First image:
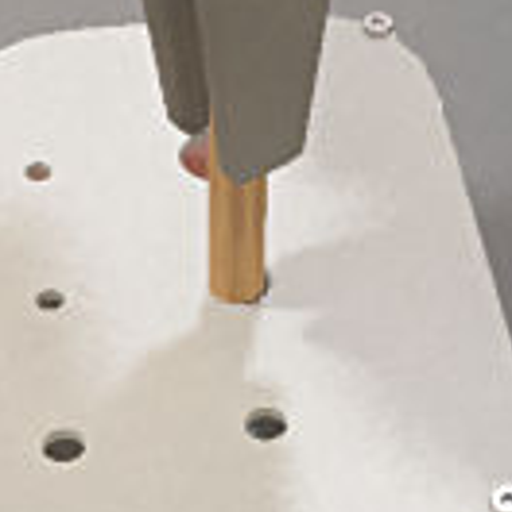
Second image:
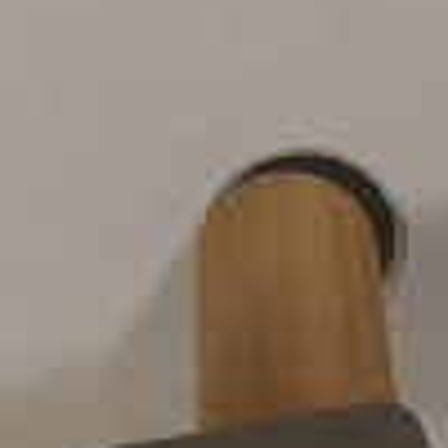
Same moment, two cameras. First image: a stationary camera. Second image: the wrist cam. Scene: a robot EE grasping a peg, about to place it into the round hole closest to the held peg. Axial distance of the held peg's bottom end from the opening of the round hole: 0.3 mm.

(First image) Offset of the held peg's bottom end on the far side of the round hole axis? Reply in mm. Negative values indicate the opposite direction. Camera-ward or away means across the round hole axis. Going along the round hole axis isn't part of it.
-0.5

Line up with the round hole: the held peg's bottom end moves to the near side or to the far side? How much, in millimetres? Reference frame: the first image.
Far side, 0.5 mm

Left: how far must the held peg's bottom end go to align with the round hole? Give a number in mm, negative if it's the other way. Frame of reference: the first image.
-0.5

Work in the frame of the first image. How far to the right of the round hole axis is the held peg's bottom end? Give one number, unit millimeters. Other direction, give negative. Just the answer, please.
-0.5

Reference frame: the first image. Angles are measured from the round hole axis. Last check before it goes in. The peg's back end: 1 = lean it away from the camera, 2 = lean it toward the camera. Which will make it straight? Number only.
1

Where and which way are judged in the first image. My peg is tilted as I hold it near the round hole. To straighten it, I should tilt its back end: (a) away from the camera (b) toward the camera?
a
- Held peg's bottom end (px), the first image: (236, 282)
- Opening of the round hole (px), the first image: (240, 281)
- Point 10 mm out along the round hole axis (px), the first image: (239, 219)
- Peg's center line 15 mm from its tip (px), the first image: (237, 191)
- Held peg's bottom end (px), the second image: (285, 255)
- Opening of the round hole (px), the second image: (304, 245)
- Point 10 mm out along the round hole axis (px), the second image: (312, 366)
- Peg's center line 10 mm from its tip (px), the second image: (295, 386)
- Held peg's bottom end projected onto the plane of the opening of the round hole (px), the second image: (285, 252)
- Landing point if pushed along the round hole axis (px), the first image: (236, 284)
